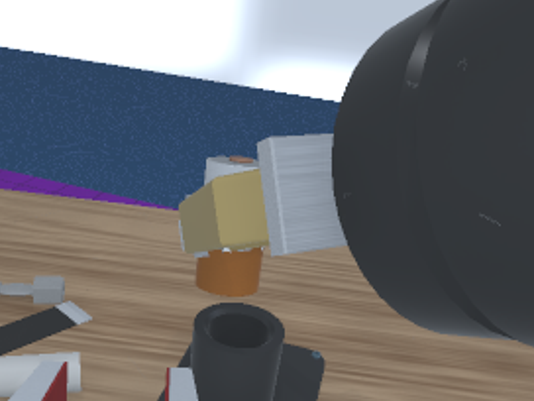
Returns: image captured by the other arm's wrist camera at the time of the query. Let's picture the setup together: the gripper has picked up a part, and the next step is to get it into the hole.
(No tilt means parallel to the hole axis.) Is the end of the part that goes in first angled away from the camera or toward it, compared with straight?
toward
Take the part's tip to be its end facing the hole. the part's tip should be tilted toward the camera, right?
no
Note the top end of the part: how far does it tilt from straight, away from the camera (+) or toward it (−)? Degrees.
11.4°
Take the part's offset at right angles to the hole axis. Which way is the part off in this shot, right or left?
It's off to the left.
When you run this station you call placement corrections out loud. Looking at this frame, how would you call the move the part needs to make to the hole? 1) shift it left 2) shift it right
2
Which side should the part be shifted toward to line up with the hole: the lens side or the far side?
the far side
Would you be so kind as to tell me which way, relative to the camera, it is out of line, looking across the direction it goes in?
Toward the camera
